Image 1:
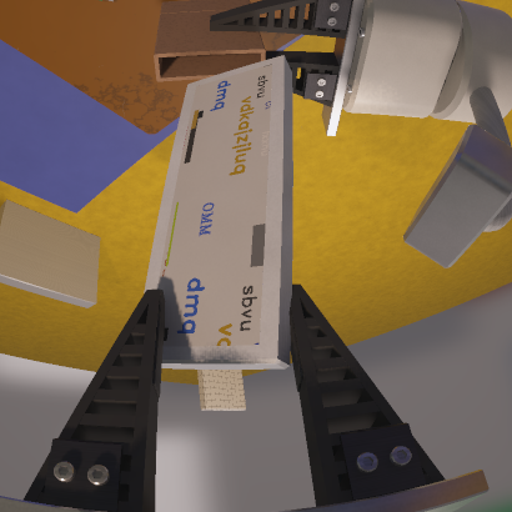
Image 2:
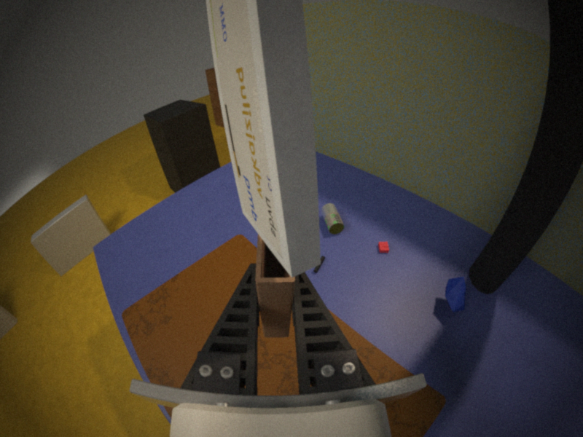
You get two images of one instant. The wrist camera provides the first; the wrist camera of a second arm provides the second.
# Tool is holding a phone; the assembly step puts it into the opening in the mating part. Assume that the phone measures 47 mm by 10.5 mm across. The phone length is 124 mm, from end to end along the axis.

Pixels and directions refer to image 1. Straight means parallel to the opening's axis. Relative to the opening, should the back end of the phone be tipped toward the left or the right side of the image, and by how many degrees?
Toward the right side, 10 degrees
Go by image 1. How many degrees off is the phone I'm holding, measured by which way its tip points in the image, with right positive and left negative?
10°
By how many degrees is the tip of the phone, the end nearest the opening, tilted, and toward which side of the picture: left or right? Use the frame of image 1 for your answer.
10° to the right
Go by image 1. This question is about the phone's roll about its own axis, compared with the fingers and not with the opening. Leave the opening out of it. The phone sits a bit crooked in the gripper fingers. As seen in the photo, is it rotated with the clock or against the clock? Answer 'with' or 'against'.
against
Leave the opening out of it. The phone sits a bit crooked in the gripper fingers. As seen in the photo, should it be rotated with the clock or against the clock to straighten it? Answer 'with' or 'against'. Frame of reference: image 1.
with
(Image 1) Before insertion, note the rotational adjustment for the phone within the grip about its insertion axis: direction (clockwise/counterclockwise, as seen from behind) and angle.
Clockwise, 26°
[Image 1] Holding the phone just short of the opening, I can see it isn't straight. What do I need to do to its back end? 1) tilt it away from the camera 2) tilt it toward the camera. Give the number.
2
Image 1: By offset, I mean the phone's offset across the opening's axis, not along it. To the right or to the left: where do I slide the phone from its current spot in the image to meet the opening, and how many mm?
To the left, 12.4 mm
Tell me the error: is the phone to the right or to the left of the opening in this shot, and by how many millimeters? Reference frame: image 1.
To the right, 12.4 millimeters
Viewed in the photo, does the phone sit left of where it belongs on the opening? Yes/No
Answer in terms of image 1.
No
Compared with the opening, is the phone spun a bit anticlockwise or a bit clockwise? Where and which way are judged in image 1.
anticlockwise
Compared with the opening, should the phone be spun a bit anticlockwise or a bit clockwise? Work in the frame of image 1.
clockwise
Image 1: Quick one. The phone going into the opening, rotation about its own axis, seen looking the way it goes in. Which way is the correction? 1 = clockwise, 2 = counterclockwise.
1
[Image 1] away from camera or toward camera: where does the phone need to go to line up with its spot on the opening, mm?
toward camera, 1.2 mm
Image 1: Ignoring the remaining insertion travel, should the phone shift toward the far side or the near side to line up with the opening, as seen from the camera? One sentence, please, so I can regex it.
It should shift toward the near side.
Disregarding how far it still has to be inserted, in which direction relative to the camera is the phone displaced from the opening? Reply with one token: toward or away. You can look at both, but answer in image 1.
away
